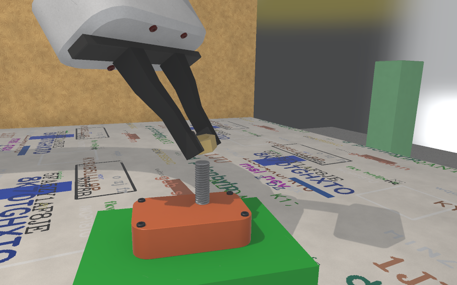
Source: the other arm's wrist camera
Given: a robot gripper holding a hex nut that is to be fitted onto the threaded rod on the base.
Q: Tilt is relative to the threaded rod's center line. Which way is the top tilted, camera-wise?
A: Toward the camera.
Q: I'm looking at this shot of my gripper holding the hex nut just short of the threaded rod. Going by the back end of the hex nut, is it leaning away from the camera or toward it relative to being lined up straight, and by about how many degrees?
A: Toward the camera, 4°
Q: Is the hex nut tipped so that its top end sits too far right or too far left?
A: left
